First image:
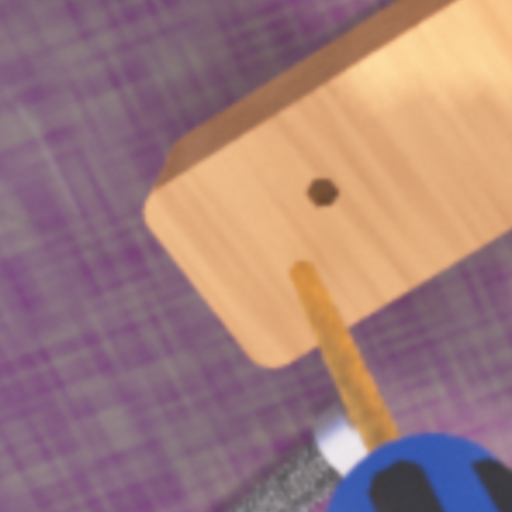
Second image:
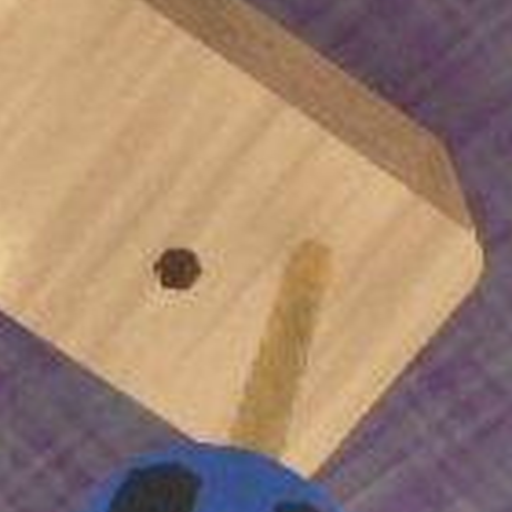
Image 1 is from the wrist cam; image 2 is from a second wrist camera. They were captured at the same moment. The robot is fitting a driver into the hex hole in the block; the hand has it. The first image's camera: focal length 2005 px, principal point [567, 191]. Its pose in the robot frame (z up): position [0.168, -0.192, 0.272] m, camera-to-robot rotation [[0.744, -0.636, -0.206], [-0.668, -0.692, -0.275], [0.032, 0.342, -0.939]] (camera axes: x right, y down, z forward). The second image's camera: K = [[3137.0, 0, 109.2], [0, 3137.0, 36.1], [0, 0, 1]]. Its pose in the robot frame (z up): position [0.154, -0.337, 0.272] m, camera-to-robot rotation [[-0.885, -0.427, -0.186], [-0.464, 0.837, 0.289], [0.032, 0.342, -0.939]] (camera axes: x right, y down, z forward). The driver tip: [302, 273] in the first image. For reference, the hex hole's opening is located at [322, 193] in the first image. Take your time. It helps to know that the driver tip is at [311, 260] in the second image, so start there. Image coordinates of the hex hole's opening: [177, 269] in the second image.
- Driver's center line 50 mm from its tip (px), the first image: [362, 398]
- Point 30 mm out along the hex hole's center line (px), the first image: [301, 279]
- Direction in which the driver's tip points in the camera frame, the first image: [-0.26, -0.24, 0.94]
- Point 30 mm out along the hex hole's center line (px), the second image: [198, 426]
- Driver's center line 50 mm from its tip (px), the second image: [261, 424]
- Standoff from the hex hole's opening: 0.5 mm
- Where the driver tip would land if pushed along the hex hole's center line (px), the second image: [311, 257]
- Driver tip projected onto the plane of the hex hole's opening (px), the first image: [302, 271]
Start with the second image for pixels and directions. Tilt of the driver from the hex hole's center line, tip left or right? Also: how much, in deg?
Right, 8°
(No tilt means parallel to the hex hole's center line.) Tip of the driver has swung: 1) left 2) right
2
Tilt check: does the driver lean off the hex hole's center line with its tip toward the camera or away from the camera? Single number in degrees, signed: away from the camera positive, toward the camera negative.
12
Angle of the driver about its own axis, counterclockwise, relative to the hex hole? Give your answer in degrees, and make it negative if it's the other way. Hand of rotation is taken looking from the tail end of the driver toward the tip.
-16
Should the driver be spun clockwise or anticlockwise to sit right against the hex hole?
anticlockwise
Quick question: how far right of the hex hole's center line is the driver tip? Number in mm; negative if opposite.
11.6
